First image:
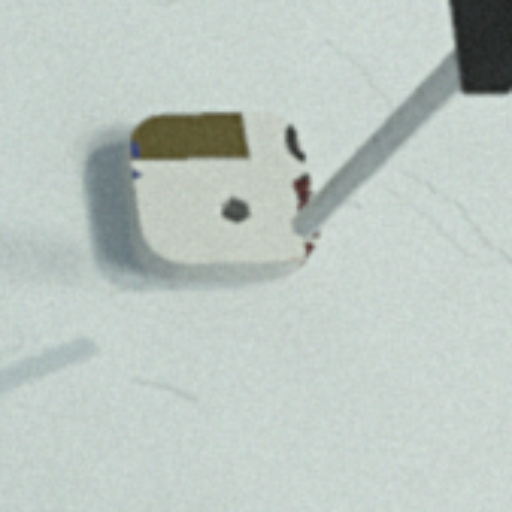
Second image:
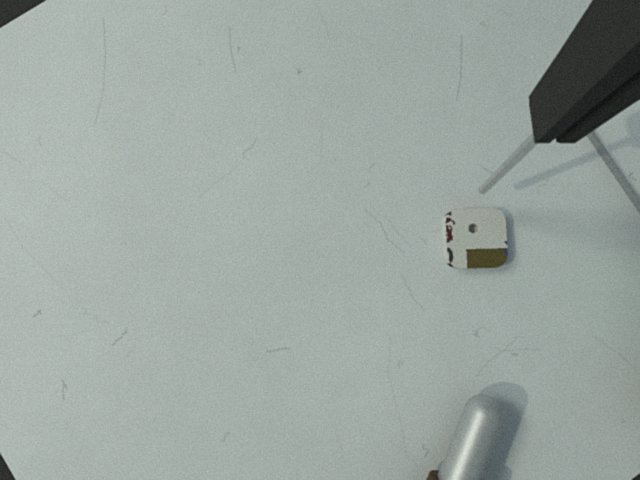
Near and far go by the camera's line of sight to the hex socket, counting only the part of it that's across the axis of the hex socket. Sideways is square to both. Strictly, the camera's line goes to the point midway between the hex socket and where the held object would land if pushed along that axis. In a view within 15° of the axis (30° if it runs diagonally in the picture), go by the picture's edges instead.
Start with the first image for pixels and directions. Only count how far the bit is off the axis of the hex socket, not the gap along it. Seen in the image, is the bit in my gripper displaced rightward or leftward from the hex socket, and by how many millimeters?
Rightward, 7.9 mm
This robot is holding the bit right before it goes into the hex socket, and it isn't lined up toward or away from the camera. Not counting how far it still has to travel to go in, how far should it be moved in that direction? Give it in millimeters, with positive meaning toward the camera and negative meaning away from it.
-8.4 mm
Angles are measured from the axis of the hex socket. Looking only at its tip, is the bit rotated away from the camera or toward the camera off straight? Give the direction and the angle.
Away from the camera, 7.4°
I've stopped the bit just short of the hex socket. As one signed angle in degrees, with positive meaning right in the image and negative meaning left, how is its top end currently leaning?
5.3°
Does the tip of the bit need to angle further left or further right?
Further right
